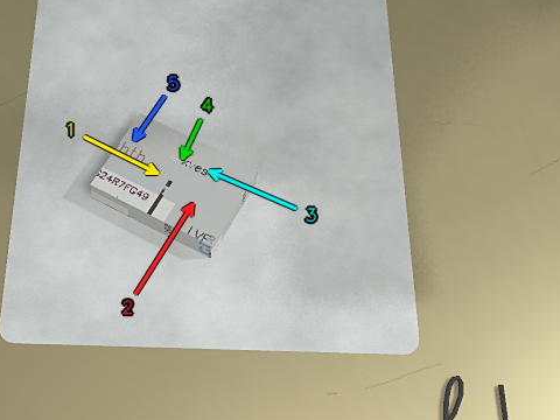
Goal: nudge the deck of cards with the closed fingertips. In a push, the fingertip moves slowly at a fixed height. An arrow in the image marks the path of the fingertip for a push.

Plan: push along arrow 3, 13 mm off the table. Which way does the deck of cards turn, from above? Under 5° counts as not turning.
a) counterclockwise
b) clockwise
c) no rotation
a
